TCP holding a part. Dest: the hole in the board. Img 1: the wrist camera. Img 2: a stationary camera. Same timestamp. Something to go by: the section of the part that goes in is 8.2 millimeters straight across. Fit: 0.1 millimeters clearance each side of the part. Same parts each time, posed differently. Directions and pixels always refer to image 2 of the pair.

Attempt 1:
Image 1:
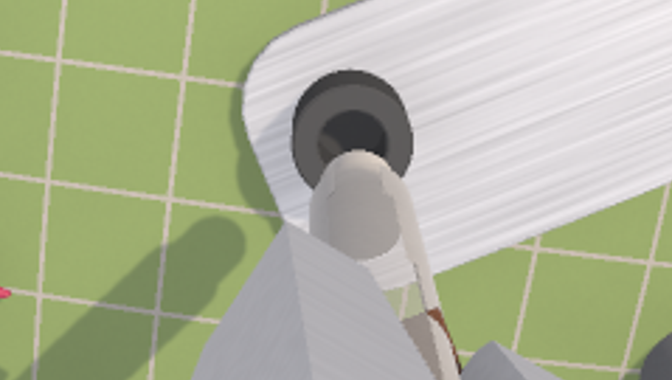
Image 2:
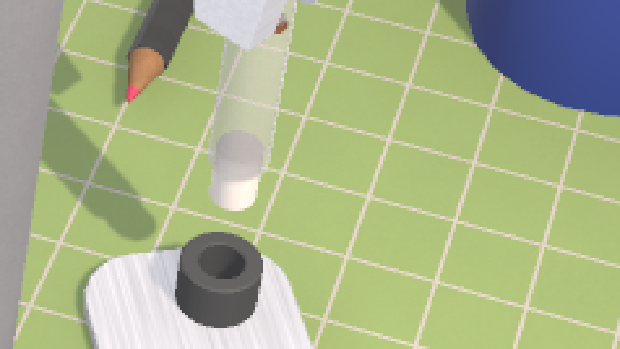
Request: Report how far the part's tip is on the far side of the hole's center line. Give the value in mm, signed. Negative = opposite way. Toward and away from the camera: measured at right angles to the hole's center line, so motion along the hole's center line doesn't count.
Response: 0
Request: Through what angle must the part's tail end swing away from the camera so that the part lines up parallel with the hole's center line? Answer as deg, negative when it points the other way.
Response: 0
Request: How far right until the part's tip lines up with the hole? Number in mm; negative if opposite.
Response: 0
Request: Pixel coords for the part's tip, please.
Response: (232, 195)
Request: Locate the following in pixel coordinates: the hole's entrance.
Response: (221, 260)
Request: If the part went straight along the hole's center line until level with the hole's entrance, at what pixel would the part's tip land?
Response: (221, 260)
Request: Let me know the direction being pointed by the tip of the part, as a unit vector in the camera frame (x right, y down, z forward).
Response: [-0.05, 0.71, 0.71]

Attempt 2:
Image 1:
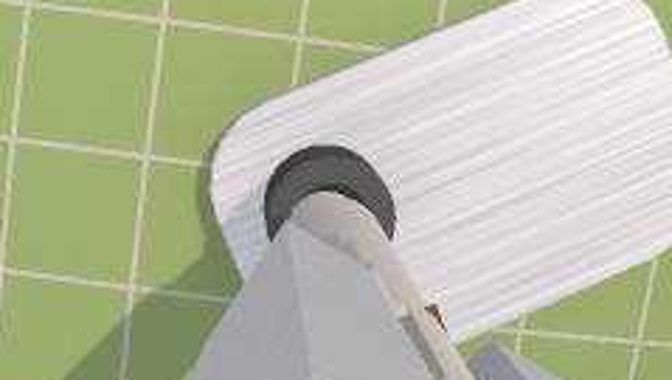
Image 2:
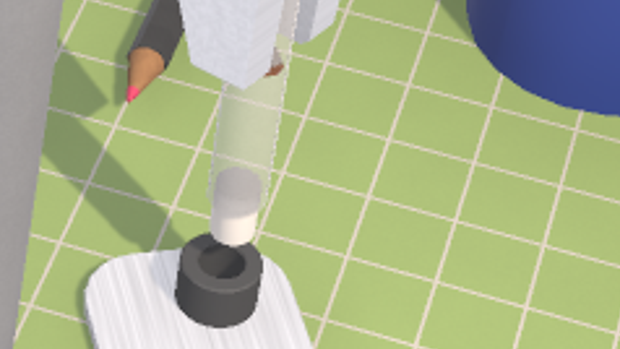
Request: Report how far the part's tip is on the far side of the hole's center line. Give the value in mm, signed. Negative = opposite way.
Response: 1
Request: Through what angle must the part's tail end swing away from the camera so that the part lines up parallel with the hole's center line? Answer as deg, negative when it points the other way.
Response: 1
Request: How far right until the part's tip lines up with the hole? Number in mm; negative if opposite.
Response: -1
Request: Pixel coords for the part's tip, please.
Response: (231, 229)
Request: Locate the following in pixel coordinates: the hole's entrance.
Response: (221, 260)
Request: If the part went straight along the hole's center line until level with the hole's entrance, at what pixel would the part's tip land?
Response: (227, 256)
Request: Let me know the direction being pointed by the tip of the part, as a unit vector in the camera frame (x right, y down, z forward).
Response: [-0.03, 0.70, 0.71]

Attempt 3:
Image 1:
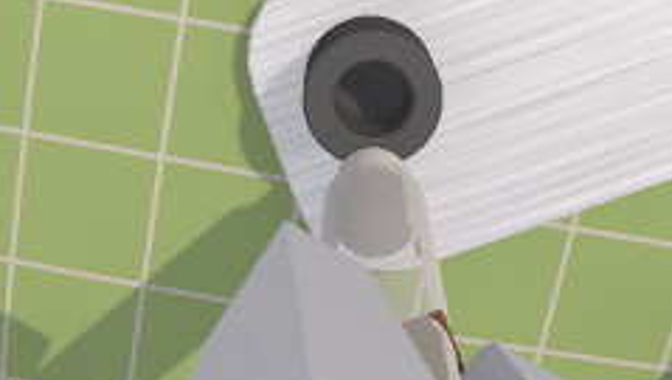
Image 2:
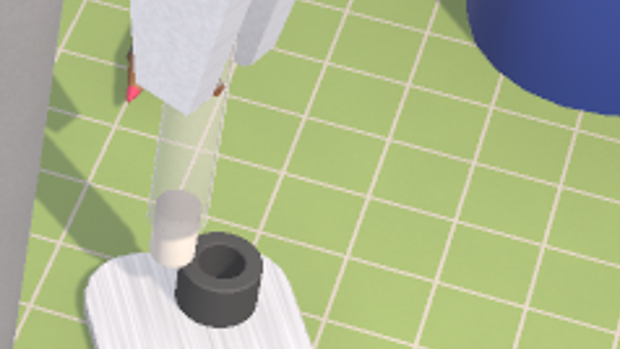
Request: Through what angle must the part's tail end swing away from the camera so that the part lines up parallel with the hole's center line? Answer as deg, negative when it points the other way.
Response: -1
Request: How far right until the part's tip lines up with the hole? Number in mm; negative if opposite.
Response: 9
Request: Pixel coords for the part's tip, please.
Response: (171, 252)
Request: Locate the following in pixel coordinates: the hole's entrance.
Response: (221, 260)
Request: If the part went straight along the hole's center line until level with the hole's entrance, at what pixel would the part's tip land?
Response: (171, 253)
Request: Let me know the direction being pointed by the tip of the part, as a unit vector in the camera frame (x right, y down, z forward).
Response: [-0.06, 0.72, 0.69]

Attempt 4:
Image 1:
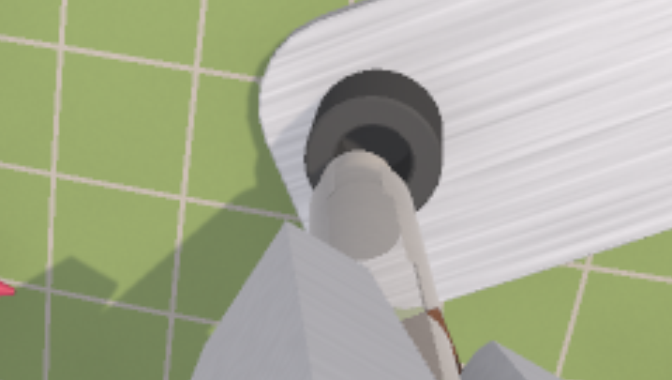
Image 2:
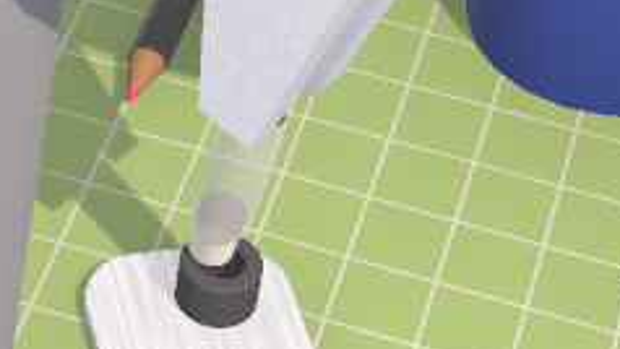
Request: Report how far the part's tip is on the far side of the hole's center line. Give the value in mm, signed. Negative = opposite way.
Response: 2
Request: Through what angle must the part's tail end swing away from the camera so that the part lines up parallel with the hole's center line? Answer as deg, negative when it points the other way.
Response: 7
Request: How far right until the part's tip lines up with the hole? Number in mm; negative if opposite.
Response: 2
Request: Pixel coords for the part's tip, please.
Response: (210, 248)
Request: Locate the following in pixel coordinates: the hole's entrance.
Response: (221, 260)
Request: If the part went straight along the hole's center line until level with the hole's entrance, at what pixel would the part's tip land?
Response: (210, 252)
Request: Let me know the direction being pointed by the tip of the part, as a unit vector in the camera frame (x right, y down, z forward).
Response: [-0.13, 0.60, 0.79]
